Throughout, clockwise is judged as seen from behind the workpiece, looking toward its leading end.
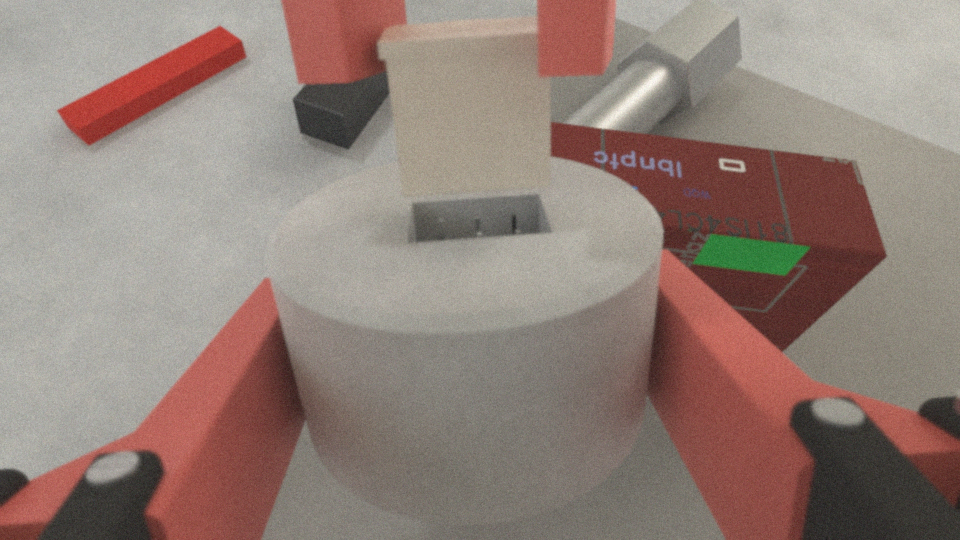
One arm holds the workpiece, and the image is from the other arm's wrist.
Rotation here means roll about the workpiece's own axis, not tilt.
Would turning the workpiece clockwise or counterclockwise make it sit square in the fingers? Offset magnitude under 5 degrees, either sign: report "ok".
Clockwise
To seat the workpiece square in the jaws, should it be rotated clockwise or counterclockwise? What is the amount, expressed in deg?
Clockwise, 16 degrees
